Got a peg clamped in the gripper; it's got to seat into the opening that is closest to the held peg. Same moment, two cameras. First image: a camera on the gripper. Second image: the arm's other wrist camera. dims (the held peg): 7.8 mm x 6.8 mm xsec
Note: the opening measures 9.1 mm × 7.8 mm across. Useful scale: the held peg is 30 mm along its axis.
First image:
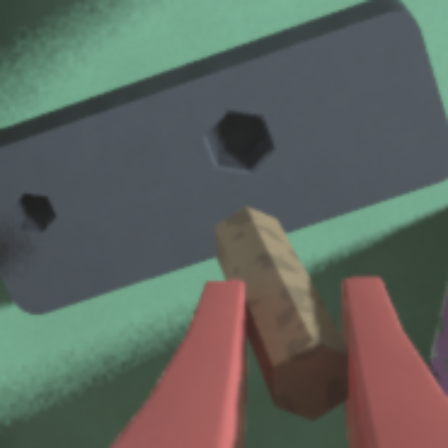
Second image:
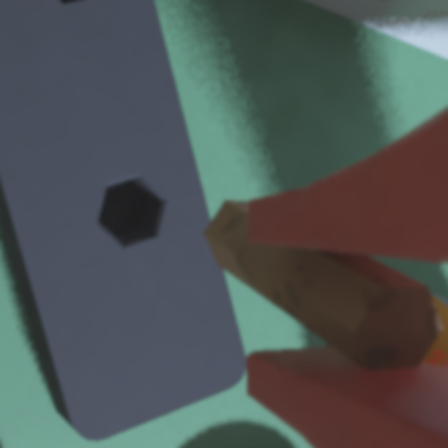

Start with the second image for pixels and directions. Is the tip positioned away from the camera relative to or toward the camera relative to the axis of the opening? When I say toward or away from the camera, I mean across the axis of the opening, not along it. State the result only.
away

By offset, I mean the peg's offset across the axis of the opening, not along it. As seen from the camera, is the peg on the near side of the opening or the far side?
far

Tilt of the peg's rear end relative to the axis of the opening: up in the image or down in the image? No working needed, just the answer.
down

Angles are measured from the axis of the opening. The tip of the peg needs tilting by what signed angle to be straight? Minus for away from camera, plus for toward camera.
-2°

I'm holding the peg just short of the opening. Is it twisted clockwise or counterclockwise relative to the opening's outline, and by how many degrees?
Clockwise, 17 degrees.

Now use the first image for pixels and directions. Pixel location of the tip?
(246, 239)

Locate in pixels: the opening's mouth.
(239, 142)

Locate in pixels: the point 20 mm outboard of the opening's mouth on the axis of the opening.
(242, 199)

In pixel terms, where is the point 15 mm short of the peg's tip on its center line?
(276, 301)

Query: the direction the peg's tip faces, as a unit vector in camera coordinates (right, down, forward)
[-0.20, -0.36, 0.91]

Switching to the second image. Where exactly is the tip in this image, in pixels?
(239, 232)

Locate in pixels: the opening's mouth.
(131, 210)

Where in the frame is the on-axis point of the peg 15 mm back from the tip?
(307, 274)

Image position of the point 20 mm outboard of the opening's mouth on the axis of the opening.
(187, 221)

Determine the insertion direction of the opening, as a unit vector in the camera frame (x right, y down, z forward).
[-0.41, -0.06, 0.91]

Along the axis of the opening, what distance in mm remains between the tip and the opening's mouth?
32.8 mm

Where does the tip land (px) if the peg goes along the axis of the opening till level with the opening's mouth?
(136, 212)

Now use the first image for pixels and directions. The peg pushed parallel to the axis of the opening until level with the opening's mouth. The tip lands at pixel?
(240, 138)

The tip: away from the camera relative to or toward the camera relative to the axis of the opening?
toward

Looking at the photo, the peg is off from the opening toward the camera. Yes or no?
Yes
